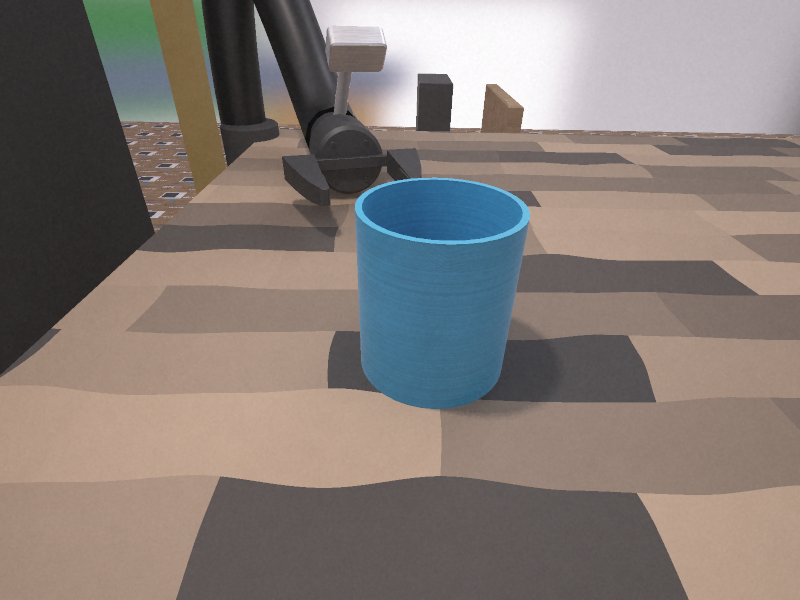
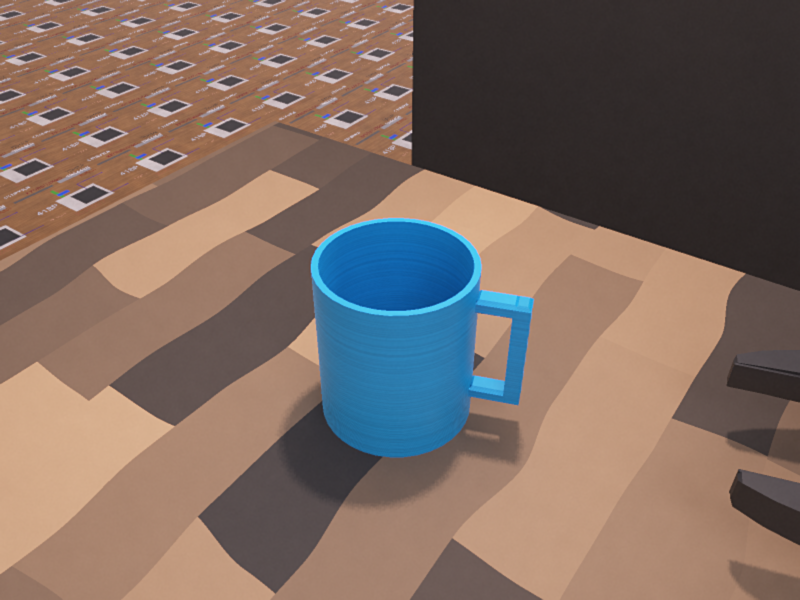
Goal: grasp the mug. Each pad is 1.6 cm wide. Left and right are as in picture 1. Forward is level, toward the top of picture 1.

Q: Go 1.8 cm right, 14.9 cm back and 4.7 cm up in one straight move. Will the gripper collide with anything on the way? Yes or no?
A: Yes
